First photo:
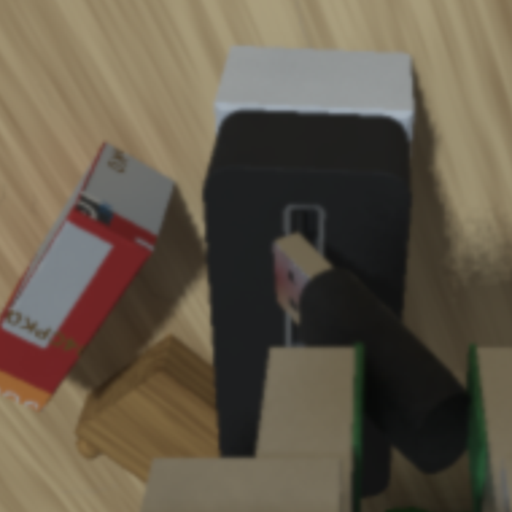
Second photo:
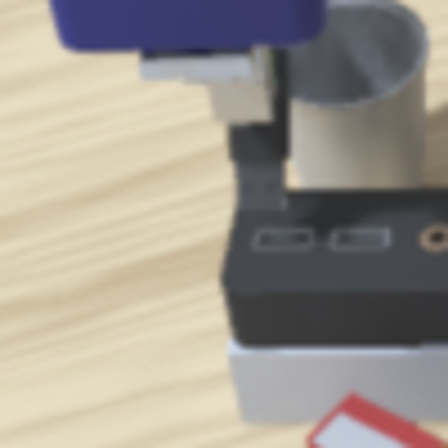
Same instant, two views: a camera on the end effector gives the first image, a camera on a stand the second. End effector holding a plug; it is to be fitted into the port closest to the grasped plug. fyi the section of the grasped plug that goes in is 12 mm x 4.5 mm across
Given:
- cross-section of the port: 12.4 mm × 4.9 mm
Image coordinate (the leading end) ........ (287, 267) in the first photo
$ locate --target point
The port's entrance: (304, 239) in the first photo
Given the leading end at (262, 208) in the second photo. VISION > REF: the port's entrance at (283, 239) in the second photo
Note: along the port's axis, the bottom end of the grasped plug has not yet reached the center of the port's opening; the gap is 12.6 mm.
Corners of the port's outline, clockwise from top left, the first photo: (289, 208), (319, 209), (318, 270), (290, 269)
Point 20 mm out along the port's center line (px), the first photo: (296, 311)
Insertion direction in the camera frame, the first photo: [0.00, -0.60, 0.80]
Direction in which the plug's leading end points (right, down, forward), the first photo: [-0.54, -0.52, 0.66]
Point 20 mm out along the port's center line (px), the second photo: (272, 180)
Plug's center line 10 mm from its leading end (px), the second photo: (260, 167)
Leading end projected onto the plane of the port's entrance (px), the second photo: (269, 245)
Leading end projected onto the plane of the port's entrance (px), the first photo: (292, 224)
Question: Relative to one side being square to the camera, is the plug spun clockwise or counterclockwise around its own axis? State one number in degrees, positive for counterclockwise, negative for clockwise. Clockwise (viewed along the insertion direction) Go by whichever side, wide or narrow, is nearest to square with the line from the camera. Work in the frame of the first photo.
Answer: -31
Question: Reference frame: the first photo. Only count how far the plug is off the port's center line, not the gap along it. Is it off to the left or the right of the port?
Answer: left
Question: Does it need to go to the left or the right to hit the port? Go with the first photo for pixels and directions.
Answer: right
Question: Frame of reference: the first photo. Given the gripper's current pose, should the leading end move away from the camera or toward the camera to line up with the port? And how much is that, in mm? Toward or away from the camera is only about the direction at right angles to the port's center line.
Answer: 2.9 mm away
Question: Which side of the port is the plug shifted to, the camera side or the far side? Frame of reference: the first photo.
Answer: The camera side, 2.9 mm.
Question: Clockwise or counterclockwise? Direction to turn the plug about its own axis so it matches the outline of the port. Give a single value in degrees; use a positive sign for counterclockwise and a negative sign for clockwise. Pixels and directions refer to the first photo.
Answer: -3
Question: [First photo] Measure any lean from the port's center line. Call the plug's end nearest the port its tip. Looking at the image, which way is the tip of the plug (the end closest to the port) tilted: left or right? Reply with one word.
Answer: left
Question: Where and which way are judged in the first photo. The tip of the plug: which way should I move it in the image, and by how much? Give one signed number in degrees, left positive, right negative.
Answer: -32°
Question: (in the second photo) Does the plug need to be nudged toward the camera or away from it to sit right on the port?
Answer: Away from it
